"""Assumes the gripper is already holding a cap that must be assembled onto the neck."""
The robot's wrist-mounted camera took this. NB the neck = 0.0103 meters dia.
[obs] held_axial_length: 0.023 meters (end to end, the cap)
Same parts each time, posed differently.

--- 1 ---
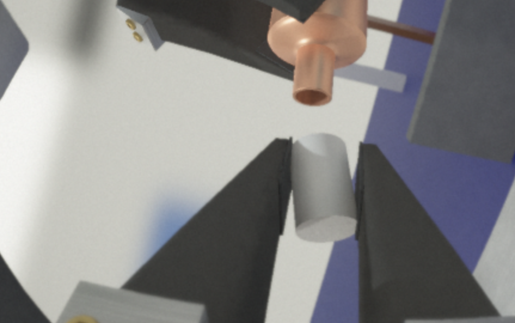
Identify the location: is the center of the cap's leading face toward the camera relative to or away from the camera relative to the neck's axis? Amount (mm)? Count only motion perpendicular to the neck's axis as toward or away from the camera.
Away, 6.0 mm
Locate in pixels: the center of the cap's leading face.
(317, 149)

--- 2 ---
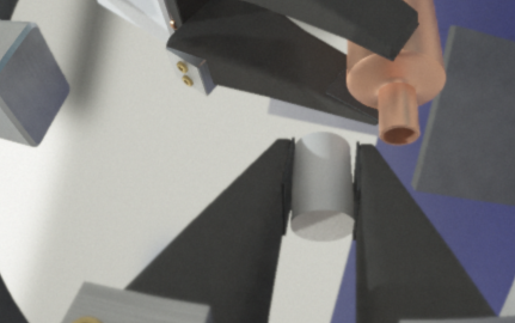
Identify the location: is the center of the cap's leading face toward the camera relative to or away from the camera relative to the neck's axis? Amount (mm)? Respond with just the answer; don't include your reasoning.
Away, 2.8 mm
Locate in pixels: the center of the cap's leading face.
(322, 149)

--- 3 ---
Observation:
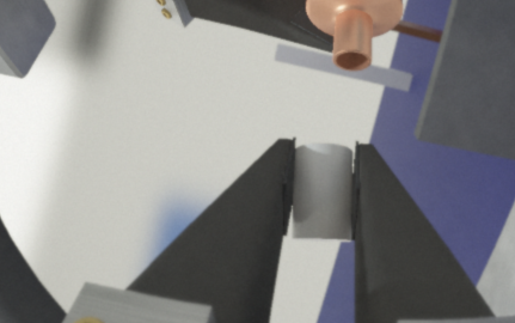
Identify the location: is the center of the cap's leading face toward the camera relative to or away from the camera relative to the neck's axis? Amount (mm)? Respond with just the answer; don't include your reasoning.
Away, 7.8 mm
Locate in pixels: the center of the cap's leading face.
(324, 150)

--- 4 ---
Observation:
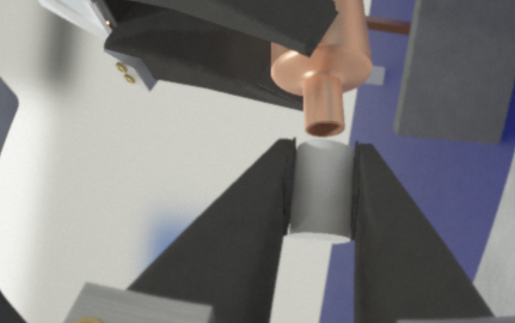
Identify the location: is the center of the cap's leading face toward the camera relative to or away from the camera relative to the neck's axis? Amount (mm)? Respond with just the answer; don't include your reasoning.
Away, 2.8 mm
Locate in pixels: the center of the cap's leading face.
(325, 149)

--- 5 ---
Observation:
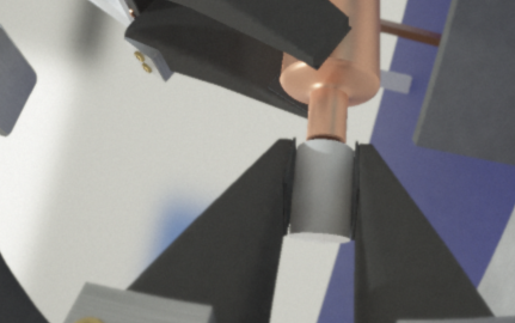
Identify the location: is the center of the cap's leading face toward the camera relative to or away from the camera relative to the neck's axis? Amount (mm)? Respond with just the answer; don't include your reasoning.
0.0 mm
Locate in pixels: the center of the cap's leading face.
(325, 149)

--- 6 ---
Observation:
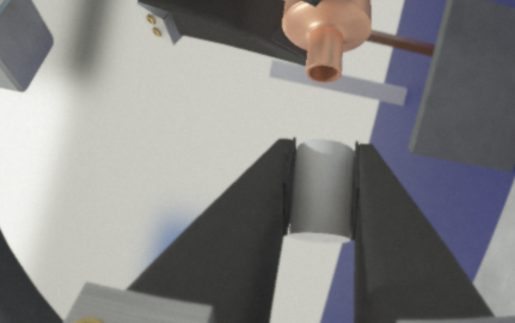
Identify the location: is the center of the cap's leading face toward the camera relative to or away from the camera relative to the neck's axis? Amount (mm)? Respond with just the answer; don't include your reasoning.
Toward, 1.8 mm
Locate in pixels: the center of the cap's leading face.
(325, 149)

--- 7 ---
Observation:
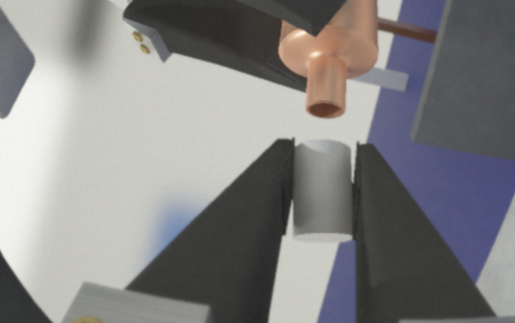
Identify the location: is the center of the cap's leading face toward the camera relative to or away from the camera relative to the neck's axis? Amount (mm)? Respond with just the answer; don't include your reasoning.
Away, 3.8 mm
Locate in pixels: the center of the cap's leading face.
(322, 149)

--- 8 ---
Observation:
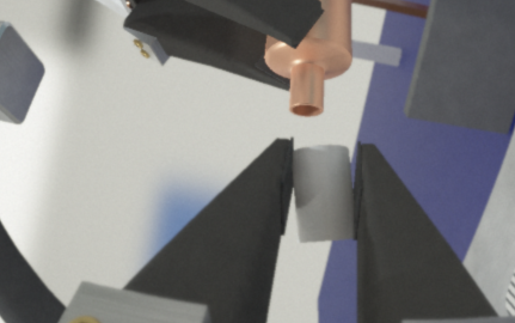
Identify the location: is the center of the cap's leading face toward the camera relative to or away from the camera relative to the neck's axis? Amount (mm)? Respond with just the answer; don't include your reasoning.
Toward, 13.6 mm
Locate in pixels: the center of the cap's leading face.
(320, 150)
